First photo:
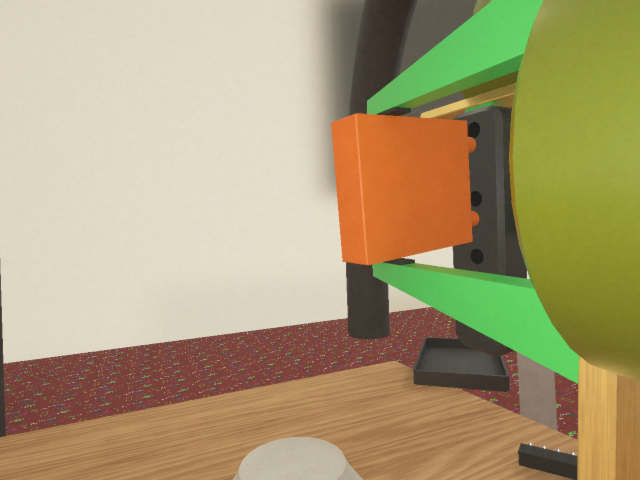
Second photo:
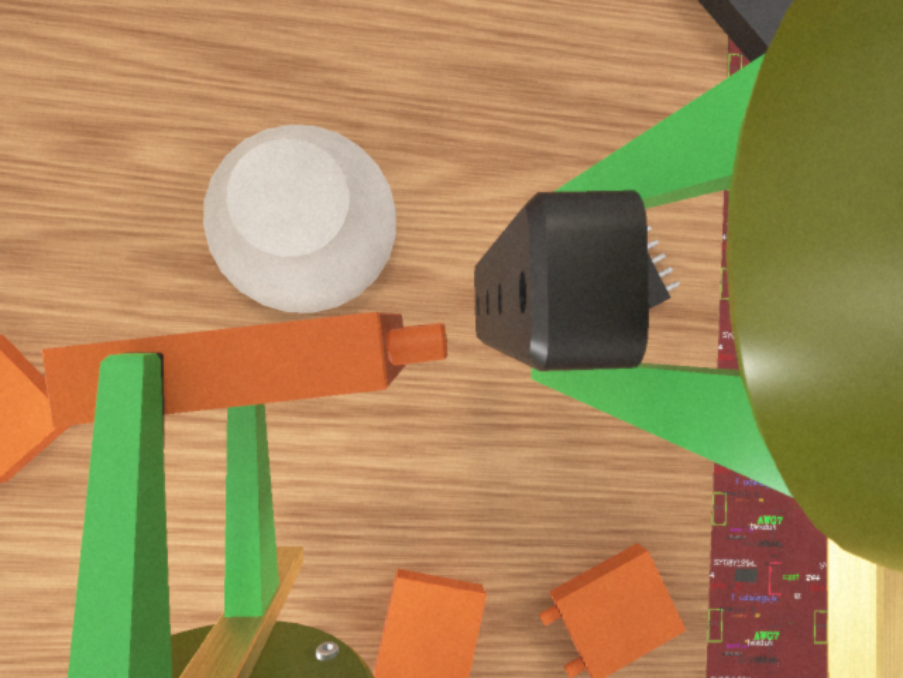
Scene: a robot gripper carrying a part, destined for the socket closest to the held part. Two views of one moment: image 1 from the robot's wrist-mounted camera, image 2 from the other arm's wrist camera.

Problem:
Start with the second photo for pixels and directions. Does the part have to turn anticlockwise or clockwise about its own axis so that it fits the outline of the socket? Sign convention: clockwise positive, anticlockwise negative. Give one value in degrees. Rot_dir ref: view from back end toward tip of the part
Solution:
0.0
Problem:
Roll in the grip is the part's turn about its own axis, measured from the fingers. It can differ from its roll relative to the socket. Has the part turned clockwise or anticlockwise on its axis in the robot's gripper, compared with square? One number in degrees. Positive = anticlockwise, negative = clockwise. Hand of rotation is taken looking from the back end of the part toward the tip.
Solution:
+0.2
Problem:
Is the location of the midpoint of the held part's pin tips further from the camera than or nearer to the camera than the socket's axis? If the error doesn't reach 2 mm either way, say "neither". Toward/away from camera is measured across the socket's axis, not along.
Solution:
Further
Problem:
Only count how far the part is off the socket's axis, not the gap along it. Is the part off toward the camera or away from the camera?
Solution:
away from the camera
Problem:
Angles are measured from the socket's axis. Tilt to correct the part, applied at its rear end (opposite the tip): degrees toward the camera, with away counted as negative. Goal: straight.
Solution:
1.5°
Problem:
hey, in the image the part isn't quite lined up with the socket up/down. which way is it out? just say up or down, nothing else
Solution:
down
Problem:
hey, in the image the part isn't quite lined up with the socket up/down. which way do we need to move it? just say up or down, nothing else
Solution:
up
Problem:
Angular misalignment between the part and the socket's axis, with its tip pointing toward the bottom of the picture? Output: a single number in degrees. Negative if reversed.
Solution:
-4.8
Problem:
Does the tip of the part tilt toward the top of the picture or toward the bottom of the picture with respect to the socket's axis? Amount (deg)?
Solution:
4.8° up
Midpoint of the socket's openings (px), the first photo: [474, 164]
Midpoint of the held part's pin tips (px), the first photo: [471, 182]
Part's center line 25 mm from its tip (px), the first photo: [428, 185]
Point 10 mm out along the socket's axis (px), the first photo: [457, 165]
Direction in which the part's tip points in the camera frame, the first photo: [0.82, -0.13, 0.56]
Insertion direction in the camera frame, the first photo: [0.86, -0.10, 0.49]
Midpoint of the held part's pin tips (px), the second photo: [446, 338]
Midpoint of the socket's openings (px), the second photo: [509, 296]
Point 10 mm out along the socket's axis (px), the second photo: [453, 297]
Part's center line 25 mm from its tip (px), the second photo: [316, 352]
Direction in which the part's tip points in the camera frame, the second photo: [0.99, -0.11, 0.00]
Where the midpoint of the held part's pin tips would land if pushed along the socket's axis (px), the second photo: [505, 336]
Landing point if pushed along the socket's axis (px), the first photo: [490, 181]
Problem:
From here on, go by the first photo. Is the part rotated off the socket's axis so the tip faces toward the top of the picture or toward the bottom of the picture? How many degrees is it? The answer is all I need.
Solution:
1.1° up
